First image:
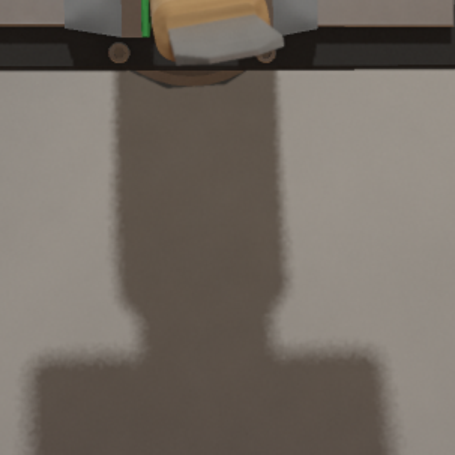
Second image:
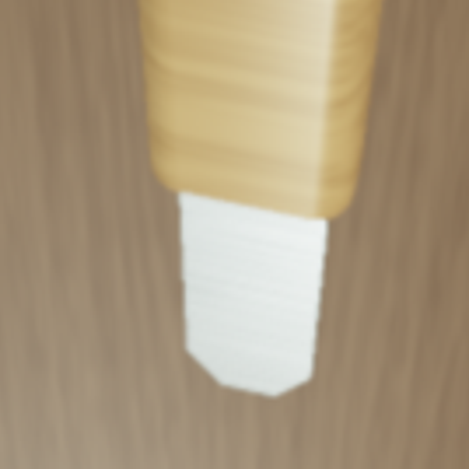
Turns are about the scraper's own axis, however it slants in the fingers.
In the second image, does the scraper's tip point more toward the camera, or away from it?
away
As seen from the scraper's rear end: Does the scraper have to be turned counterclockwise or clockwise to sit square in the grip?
counterclockwise
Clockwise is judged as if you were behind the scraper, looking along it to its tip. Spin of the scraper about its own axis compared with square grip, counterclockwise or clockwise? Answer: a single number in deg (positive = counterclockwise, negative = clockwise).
-10
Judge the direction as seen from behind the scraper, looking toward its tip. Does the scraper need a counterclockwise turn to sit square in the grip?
yes
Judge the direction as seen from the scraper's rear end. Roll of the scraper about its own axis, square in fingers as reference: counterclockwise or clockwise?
clockwise
